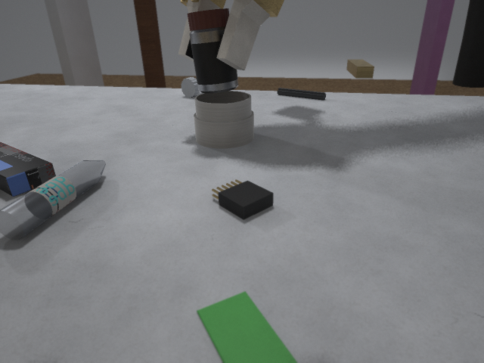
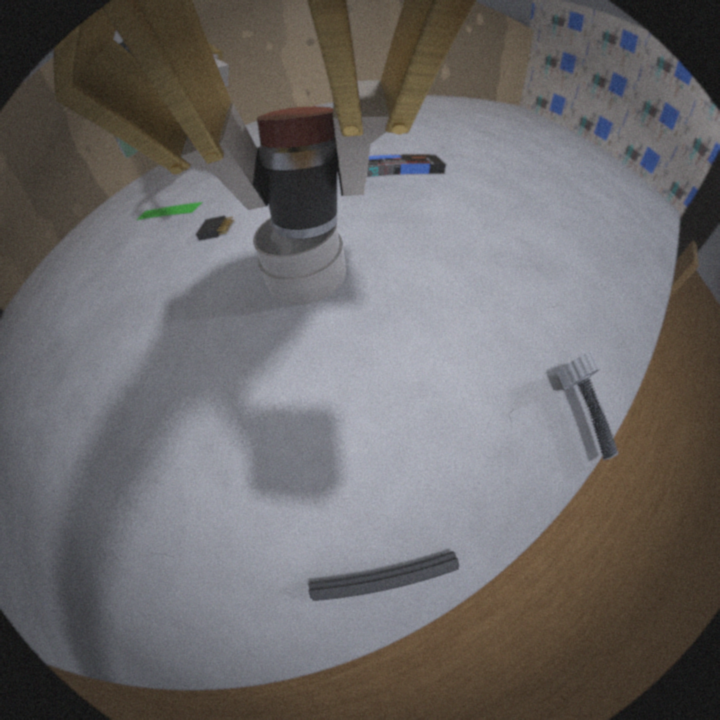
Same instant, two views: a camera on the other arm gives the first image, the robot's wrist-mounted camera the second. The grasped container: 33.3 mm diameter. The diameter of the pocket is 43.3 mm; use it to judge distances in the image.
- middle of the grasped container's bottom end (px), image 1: (218, 89)
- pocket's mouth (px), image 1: (223, 96)
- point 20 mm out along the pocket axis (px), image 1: (221, 71)
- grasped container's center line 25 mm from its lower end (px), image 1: (214, 57)
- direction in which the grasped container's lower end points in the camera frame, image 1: [0.11, 0.91, 0.41]
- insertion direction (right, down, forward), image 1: [0.03, 0.89, 0.45]
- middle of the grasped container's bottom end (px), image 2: (305, 223)
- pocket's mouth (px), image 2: (293, 228)
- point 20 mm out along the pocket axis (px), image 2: (285, 197)
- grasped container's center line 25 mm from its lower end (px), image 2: (301, 180)
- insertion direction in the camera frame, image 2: [0.04, 0.44, 0.89]
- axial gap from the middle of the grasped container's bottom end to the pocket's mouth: 4.5 mm
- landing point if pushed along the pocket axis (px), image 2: (306, 229)
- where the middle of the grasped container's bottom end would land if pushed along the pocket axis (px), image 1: (219, 95)
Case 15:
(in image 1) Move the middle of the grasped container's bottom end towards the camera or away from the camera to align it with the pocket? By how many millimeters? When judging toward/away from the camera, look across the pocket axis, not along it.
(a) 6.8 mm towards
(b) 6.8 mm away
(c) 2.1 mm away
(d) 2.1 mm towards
a
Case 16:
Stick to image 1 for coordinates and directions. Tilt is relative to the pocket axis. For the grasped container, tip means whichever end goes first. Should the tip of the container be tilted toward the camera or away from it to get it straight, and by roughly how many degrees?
Away from the camera, 2.6°
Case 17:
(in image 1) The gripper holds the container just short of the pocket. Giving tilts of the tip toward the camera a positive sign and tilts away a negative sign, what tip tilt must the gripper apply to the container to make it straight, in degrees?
-2.6°
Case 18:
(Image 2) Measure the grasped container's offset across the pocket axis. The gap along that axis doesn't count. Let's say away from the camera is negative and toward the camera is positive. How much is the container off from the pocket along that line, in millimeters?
+3.9 mm
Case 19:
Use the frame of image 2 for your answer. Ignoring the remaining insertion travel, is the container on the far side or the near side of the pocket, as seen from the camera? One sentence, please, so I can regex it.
It is on the near side.
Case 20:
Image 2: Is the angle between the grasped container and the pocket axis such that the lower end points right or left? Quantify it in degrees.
5.4° left
